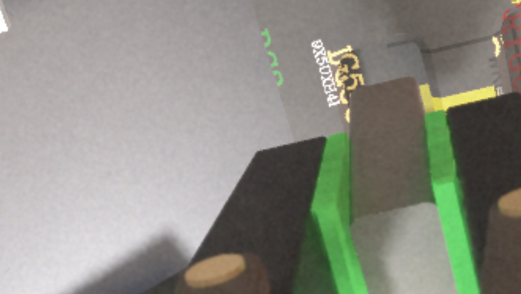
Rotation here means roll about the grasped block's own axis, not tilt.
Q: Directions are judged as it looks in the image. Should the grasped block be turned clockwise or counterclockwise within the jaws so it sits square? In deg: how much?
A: 0°
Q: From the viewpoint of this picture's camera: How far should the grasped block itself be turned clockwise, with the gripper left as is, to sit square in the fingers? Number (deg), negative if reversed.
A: 0
